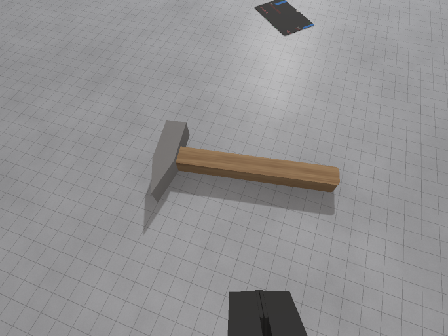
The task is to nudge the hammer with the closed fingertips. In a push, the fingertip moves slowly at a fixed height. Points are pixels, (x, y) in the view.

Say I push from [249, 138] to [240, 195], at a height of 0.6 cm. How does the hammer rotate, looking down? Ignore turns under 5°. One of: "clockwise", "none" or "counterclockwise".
clockwise
